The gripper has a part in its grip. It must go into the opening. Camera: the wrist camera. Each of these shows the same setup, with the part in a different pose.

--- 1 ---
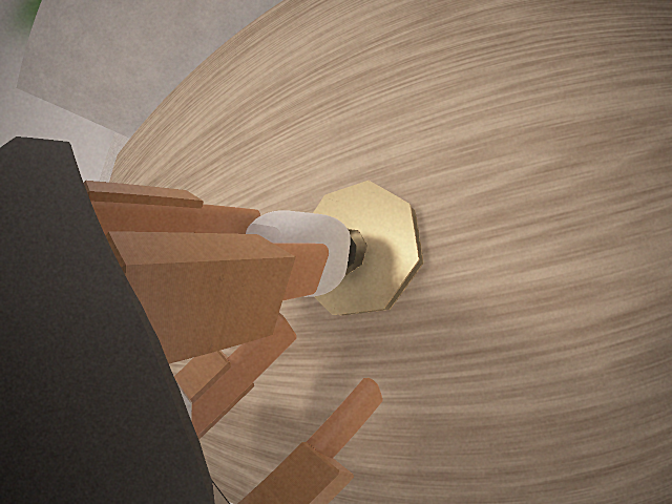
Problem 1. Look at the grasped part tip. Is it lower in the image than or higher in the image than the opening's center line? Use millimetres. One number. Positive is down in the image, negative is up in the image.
1.2
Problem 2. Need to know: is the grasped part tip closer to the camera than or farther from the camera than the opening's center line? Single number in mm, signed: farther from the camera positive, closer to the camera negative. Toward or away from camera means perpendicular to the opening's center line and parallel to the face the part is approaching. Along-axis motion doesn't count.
1.7
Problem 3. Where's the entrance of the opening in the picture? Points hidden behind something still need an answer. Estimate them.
(345, 250)
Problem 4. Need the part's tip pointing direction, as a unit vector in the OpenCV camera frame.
[0.56, -0.02, 0.83]

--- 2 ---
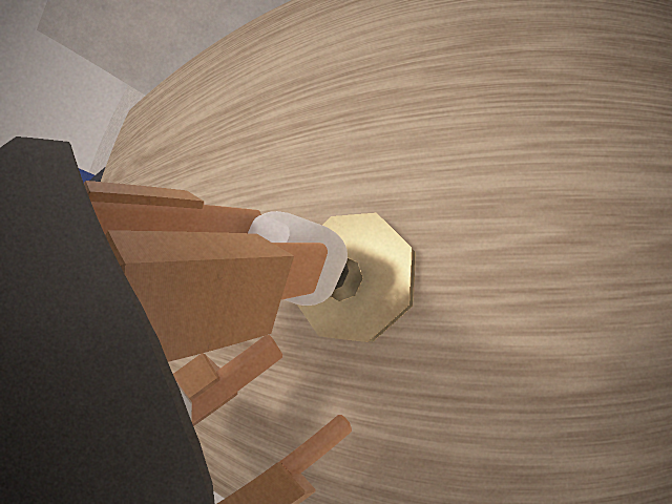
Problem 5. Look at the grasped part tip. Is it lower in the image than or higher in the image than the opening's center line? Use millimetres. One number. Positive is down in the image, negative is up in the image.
-1.7
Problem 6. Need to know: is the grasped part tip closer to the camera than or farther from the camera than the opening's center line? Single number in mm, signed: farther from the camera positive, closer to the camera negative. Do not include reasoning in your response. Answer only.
3.3
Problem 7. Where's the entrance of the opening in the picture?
(341, 278)
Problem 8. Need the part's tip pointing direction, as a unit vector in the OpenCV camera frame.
[0.46, 0.24, 0.86]

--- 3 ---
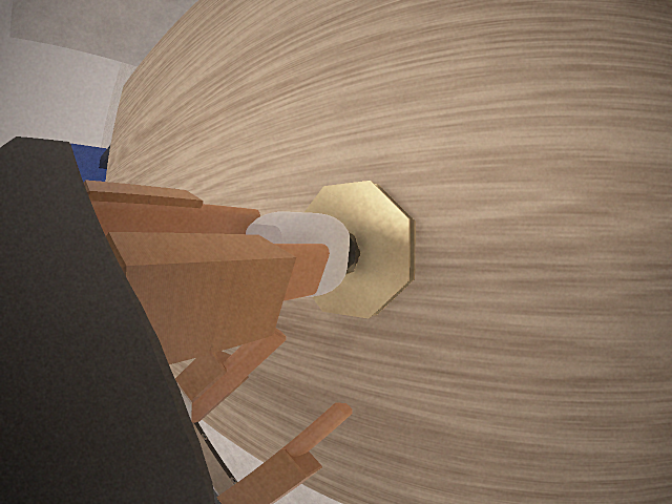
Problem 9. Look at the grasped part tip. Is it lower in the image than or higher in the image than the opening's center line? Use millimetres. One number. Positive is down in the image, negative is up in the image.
-0.6
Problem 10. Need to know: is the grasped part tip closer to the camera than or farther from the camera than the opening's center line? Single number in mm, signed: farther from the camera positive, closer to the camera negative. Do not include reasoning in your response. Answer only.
-0.3
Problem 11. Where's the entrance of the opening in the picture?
(339, 252)
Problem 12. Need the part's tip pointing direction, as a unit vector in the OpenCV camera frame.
[0.55, -0.01, 0.83]

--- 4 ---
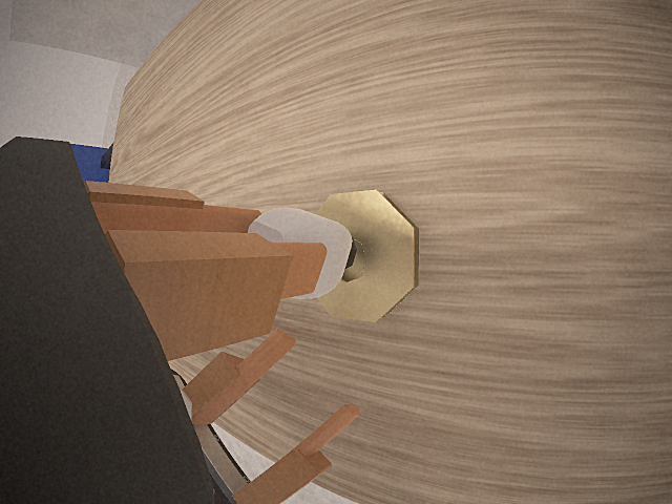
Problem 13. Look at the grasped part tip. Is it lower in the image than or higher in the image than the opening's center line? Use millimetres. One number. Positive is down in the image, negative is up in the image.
-5.4
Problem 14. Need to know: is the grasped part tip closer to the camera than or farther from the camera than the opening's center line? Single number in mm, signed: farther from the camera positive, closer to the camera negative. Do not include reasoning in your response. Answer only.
-0.6
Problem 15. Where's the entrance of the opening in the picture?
(346, 259)
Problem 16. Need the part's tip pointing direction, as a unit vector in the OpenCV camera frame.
[0.56, -0.02, 0.83]

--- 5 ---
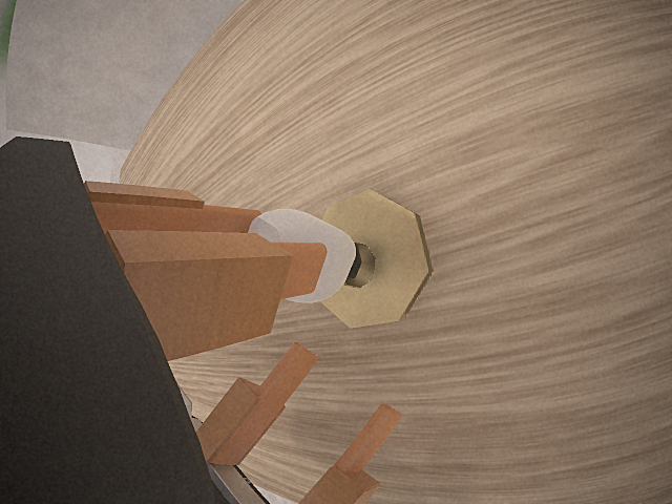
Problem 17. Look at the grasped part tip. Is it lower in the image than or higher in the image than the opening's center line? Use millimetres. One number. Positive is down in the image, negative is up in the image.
-1.7
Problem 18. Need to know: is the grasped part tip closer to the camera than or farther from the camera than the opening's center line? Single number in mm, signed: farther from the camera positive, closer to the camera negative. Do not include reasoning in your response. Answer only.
2.1
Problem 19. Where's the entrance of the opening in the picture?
(355, 264)
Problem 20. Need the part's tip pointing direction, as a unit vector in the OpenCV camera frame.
[0.64, 0.12, 0.76]

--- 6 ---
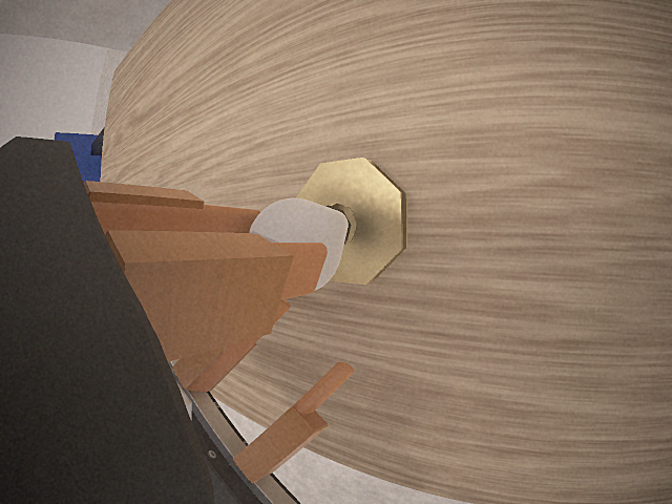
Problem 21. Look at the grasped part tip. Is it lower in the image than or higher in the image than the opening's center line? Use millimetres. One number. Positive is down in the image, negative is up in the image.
0.3
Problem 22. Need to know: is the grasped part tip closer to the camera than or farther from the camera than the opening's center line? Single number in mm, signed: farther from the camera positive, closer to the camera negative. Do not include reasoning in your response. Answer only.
-5.3
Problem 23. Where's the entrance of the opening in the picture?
(336, 224)
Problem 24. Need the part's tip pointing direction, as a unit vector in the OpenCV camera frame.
[0.46, -0.33, 0.83]

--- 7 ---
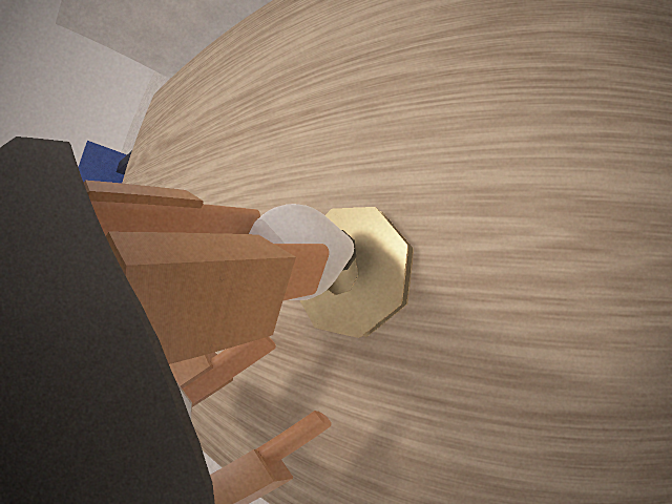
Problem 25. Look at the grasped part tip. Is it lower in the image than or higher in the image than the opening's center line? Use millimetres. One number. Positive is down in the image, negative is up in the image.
-12.8
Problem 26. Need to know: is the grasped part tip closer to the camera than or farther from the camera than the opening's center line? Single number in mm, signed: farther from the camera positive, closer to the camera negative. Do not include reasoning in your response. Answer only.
-2.3
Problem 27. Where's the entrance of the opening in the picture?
(338, 272)
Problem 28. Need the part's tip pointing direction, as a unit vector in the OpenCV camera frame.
[0.56, -0.02, 0.83]

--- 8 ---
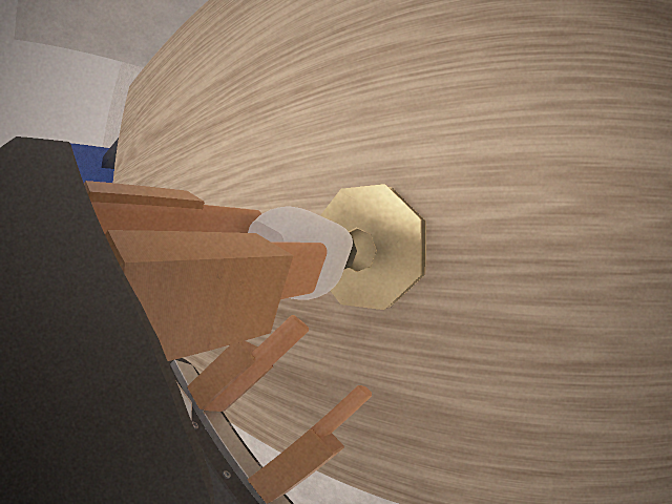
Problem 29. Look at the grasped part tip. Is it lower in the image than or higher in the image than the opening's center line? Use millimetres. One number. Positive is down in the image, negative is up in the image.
0.0
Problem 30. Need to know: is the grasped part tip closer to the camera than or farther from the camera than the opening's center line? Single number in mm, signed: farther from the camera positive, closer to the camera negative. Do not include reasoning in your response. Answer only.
0.0
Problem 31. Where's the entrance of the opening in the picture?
(356, 250)
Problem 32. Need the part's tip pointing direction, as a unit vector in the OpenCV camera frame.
[0.56, -0.02, 0.83]
